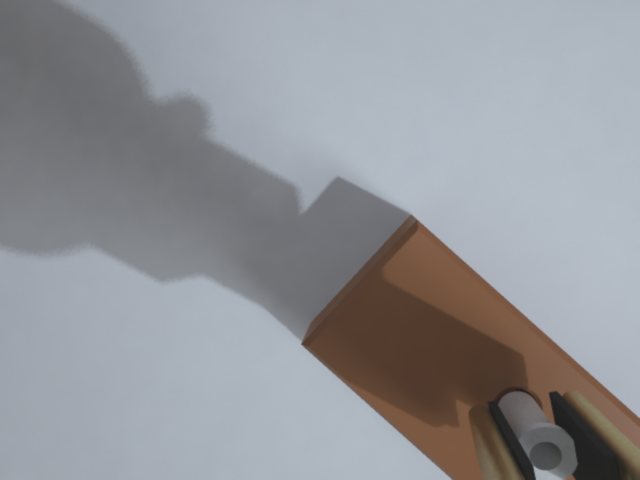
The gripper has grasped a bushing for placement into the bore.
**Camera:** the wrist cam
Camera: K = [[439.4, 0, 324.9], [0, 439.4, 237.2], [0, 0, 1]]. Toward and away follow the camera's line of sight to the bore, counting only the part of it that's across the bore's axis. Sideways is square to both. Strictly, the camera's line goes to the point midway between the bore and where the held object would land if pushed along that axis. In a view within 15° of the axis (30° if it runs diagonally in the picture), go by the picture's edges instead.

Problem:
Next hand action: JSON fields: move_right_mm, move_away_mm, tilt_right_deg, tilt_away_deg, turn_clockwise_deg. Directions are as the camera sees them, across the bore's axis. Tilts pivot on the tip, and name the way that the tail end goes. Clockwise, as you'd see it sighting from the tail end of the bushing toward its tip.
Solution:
{"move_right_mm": -0.1, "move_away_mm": 0.1, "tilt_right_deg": 0, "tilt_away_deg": 0, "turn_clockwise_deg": 0}

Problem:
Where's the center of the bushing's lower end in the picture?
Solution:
x=517, y=409

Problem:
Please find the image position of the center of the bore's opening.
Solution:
x=517, y=409

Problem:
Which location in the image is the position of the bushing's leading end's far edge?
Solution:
x=527, y=425

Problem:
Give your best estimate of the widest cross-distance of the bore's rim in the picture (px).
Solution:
44

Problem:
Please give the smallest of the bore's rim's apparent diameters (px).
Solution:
39

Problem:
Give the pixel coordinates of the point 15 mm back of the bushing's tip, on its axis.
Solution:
x=536, y=440

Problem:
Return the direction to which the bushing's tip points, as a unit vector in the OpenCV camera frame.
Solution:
[0.11, -0.13, 0.98]

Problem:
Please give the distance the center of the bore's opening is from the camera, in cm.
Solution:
14.5 cm

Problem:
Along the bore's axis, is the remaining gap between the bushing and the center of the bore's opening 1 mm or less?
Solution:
Yes

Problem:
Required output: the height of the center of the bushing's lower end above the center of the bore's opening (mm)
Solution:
0.2

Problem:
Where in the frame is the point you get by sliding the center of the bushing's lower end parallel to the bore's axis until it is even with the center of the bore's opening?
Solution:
x=517, y=409

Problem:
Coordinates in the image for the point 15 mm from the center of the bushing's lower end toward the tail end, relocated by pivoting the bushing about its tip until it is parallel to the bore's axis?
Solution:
x=536, y=440
